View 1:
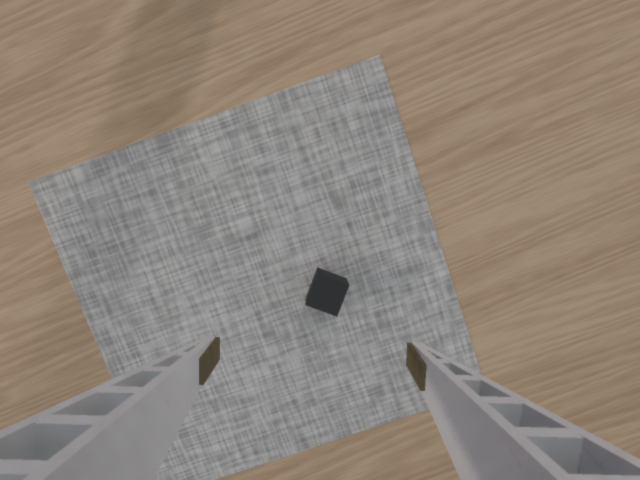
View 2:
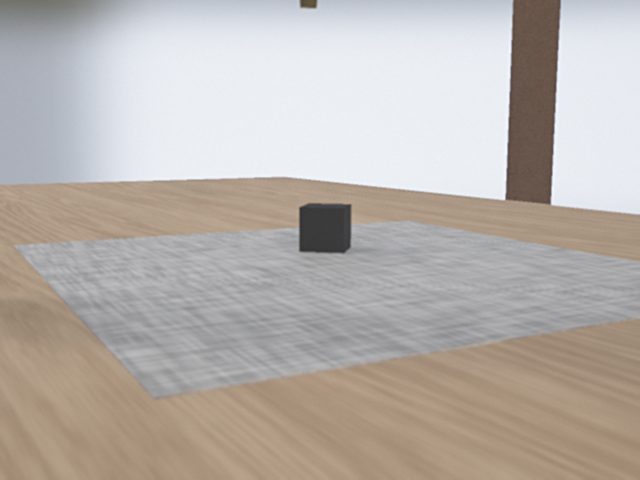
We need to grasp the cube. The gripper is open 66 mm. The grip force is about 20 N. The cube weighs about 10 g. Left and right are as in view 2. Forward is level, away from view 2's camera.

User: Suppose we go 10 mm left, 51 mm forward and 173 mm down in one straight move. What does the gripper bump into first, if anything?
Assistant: The cube
